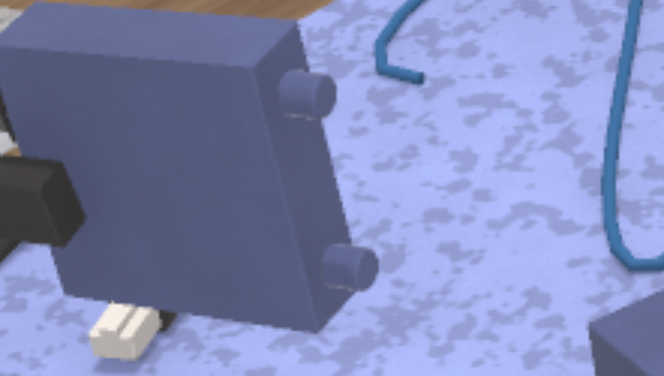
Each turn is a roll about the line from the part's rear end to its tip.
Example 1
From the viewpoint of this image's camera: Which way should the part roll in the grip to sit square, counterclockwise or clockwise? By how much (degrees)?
8° counterclockwise
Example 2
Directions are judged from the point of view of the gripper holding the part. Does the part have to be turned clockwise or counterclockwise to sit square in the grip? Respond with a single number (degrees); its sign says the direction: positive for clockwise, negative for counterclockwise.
8
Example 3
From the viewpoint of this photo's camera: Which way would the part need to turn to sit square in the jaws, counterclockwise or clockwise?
Counterclockwise
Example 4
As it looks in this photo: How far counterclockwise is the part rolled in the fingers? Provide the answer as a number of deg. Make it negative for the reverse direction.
-8
